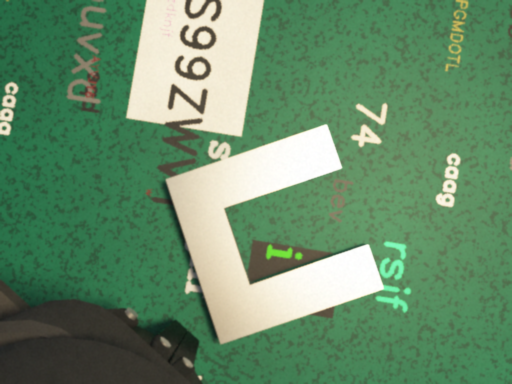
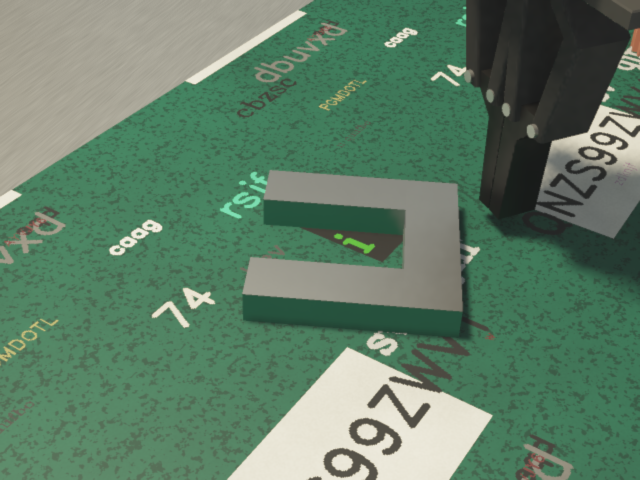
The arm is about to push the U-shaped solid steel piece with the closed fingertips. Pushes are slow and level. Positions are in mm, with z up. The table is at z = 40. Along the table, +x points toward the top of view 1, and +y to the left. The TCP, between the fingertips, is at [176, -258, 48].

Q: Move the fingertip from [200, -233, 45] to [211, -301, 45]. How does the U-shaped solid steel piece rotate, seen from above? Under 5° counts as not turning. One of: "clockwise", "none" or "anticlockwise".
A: anticlockwise
